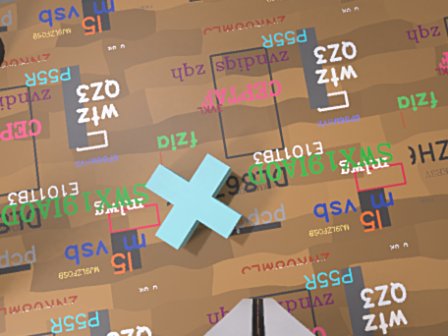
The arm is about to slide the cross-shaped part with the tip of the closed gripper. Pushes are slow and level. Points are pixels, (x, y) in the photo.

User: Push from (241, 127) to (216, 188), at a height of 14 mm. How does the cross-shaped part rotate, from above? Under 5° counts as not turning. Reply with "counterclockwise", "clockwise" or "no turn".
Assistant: clockwise
